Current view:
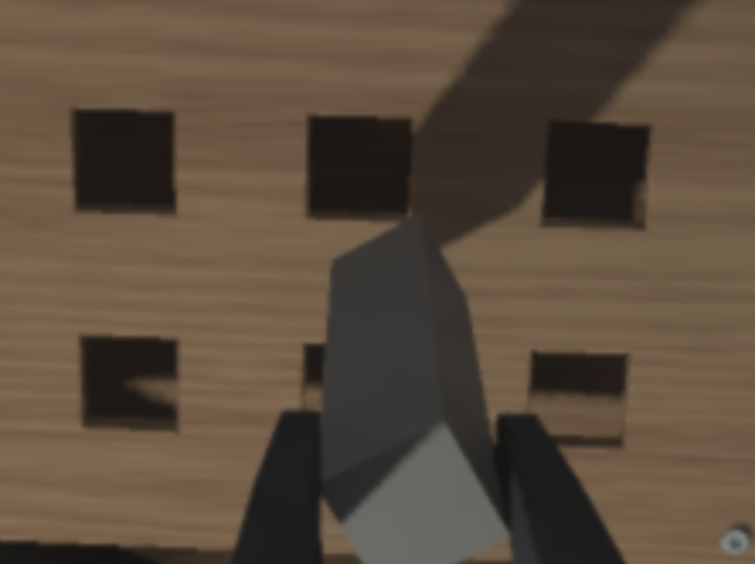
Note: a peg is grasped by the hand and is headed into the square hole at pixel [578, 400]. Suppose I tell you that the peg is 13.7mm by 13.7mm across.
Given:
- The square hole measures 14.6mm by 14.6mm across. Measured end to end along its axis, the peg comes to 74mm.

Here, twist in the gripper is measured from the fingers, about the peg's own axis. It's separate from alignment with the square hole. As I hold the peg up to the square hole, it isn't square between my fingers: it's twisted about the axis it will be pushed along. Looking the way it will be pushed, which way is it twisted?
Counterclockwise
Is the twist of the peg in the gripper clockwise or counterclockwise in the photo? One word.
counterclockwise
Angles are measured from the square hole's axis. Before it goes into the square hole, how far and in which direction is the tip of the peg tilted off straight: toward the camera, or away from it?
2° toward the camera
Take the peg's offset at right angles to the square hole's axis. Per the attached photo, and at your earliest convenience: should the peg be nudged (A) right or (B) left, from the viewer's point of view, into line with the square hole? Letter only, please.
A
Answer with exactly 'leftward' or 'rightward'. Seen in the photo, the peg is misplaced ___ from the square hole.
leftward
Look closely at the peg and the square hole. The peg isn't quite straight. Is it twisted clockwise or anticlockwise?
anticlockwise
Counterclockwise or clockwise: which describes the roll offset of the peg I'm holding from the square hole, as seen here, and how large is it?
Counterclockwise, 31°.
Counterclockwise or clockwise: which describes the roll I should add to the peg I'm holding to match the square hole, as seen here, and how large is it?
Clockwise, 31°.
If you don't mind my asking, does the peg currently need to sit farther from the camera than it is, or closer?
farther
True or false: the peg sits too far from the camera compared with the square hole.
False
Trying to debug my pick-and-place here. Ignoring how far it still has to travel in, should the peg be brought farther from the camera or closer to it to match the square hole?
Farther
